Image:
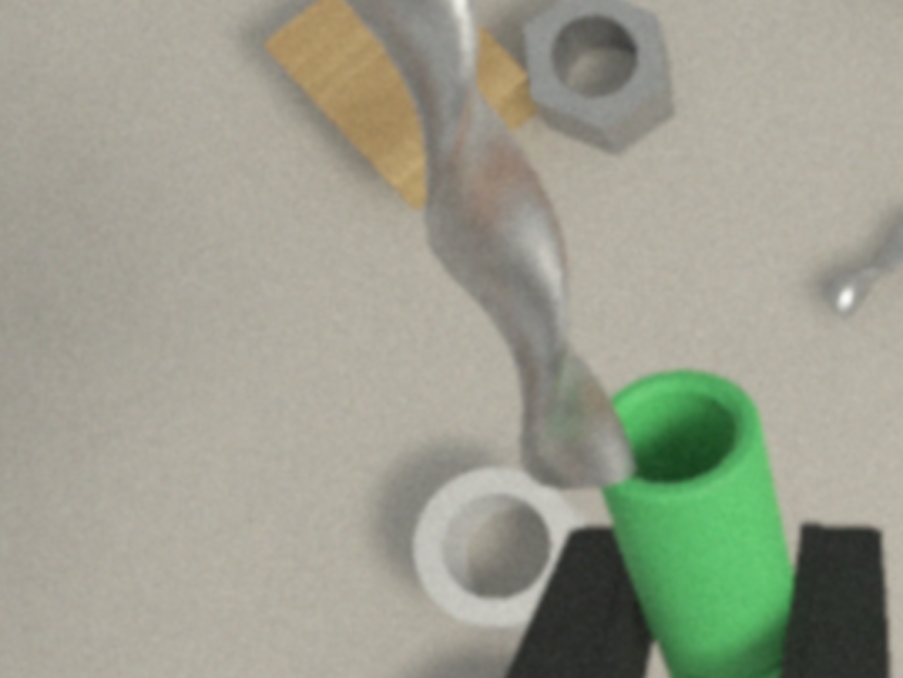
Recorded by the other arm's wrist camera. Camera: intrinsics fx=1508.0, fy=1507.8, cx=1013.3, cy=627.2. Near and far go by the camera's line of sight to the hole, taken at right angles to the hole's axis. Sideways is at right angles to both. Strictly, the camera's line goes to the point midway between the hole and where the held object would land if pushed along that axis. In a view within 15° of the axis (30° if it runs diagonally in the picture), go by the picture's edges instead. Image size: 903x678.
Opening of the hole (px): (673, 430)
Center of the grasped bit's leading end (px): (582, 471)
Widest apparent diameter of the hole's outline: 124 px
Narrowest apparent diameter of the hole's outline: 91 px
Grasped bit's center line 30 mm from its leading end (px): (448, 107)
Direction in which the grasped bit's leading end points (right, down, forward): [0.02, 0.59, 0.81]
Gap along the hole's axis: 0.3 mm
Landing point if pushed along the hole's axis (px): (583, 474)
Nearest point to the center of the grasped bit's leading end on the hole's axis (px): (672, 428)
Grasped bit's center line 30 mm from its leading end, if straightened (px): (451, 125)
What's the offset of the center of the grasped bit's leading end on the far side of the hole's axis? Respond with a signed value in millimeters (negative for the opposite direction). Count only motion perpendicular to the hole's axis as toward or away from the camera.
-1.6
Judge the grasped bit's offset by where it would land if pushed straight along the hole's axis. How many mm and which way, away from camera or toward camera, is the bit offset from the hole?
1.6 mm toward the camera.
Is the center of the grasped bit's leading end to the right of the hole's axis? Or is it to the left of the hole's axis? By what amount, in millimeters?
Left, 7.0 mm
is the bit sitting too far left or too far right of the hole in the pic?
too far left
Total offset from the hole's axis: 7.2 mm
